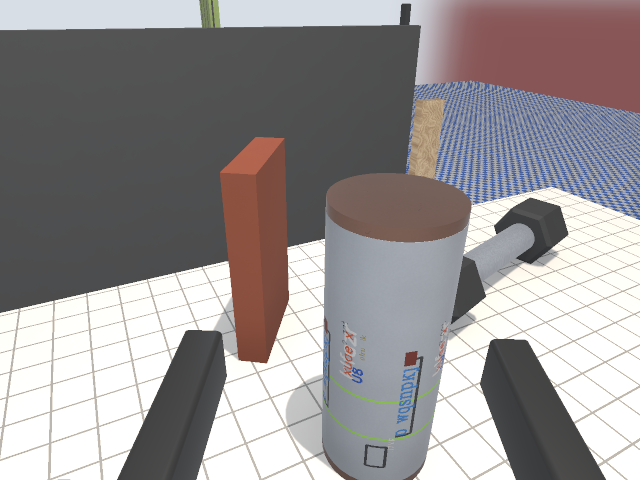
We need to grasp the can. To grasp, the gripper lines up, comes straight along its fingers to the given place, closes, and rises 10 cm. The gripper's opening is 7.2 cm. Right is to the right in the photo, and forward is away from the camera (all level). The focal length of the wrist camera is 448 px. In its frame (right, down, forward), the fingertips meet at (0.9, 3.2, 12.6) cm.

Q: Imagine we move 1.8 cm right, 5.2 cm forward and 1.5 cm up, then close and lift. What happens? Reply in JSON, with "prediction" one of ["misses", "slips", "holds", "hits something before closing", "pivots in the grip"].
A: {"prediction": "holds"}
